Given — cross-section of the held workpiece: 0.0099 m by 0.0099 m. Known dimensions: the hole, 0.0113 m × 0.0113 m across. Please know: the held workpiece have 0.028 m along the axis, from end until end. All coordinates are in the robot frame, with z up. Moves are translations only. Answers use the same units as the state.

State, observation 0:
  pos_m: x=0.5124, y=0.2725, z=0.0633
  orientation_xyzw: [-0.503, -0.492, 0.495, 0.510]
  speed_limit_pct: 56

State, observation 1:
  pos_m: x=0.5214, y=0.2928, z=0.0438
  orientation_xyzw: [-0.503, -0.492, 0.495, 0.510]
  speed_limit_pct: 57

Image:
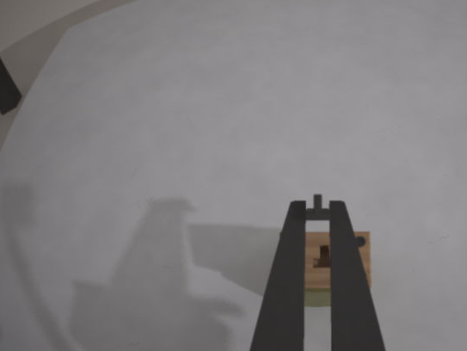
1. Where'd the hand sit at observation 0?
x=0.5124, y=0.2725, z=0.0633
